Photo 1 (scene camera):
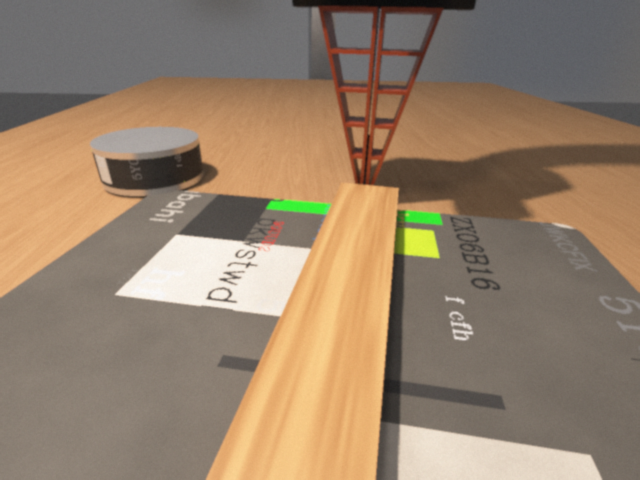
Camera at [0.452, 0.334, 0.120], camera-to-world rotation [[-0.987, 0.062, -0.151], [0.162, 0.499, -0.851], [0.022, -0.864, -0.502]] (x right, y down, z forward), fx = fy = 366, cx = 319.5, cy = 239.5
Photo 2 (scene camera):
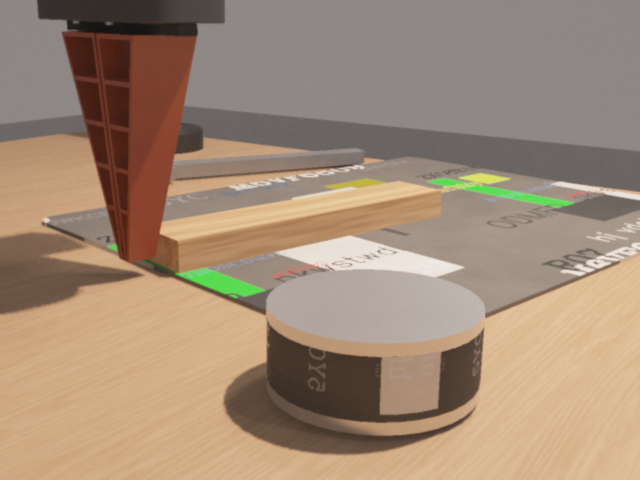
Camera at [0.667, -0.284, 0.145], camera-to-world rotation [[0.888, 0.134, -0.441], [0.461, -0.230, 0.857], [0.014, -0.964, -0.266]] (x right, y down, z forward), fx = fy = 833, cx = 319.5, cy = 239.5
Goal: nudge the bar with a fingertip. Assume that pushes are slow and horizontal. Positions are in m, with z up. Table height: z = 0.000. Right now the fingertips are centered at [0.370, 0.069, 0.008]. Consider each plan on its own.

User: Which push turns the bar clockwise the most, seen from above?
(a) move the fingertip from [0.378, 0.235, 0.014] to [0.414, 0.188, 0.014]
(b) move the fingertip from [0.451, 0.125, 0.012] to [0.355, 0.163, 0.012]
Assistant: (b)

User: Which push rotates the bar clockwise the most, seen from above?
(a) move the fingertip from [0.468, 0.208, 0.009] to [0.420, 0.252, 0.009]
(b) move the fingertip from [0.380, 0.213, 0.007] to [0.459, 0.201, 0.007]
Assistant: (b)

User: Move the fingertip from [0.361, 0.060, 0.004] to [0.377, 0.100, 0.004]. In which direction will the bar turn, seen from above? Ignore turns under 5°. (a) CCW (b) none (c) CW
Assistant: b

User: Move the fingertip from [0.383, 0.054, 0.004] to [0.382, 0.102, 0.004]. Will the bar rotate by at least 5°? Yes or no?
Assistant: No

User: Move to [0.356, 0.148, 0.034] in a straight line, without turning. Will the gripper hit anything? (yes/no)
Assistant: yes

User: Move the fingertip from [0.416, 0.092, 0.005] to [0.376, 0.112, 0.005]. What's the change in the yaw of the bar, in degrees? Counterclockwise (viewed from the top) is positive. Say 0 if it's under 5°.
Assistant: -14

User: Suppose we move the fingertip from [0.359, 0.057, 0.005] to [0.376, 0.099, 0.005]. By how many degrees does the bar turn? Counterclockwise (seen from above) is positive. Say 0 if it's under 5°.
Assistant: 0

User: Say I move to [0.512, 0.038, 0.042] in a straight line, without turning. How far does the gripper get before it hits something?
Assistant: All the way

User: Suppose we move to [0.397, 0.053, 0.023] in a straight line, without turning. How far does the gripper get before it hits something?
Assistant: All the way

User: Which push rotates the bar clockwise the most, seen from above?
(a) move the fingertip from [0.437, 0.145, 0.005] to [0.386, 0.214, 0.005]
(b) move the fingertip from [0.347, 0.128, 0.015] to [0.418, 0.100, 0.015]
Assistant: (a)
